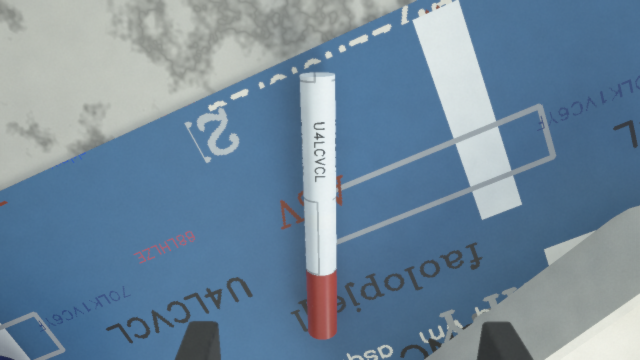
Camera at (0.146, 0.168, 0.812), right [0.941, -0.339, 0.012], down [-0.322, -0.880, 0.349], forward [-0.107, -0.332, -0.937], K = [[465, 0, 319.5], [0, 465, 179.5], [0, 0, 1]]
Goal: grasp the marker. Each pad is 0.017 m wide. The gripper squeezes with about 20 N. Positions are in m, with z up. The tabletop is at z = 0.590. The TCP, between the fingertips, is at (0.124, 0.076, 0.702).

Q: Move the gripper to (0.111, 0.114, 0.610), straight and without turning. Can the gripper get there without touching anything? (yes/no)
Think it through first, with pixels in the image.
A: Path of the gripper's tip: (349, 349) to (282, 154)
Height above the table: 0.112 m to 0.020 m
Nothing is in the way.
Answer: yes
